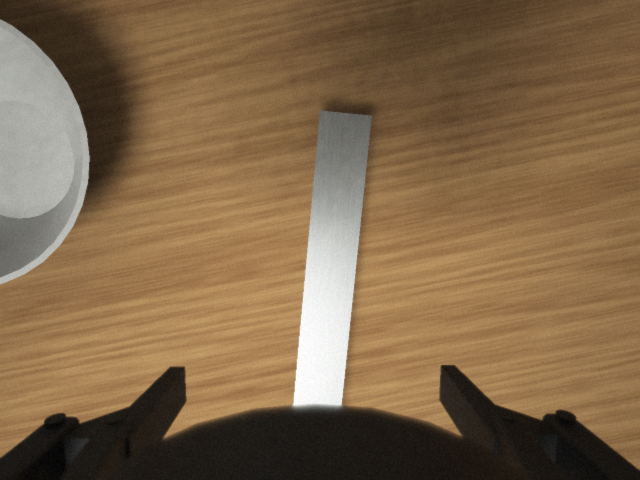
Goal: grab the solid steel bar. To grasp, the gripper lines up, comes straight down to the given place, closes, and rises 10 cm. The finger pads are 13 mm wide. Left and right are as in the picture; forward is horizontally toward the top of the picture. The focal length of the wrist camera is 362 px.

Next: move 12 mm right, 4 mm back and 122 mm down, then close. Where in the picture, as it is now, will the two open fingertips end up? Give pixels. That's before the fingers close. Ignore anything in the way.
(265, 299) and (396, 299)

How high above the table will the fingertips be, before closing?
5 mm

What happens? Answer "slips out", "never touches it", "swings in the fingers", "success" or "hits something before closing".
success

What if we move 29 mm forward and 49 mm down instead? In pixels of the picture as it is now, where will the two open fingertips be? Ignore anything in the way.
(219, 276) and (407, 276)
